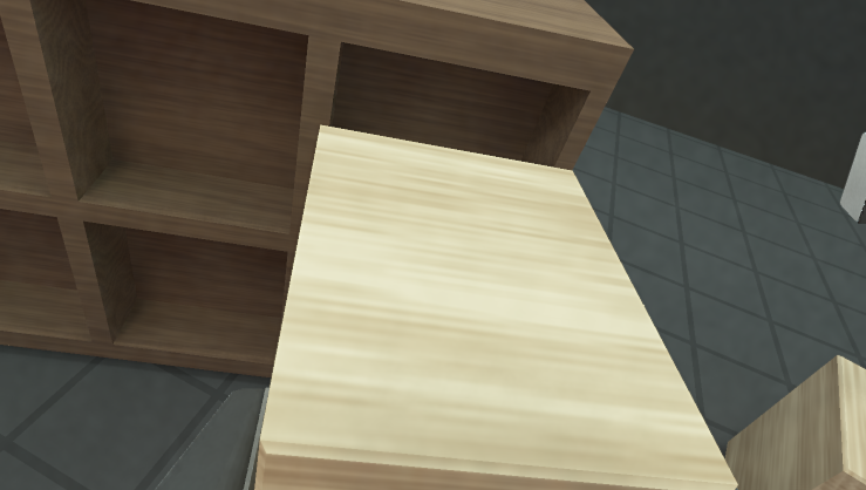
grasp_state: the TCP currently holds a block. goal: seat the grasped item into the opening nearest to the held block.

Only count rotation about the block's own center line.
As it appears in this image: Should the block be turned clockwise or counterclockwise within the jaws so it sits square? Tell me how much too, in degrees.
Counterclockwise, 16°
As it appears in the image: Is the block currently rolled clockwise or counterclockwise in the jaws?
Clockwise
